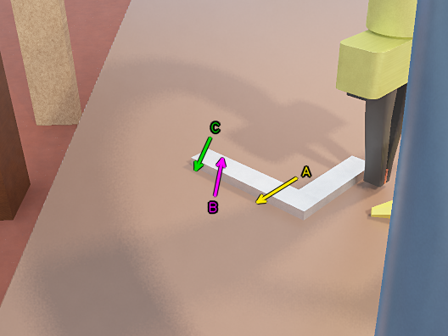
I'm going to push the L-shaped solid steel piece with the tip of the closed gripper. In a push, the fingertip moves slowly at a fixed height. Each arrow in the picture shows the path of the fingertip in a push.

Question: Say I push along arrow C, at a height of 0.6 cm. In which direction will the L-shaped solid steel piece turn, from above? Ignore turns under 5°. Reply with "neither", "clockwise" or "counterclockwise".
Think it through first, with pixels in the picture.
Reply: The push goes from (210, 138) to (195, 169).
In the picture, it goes mostly down.
The center of mass is at (284, 181).
The push's line passes left of the center of mass.
Pushing down, left of the center of mass, turns it counterclockwise.
Answer: counterclockwise
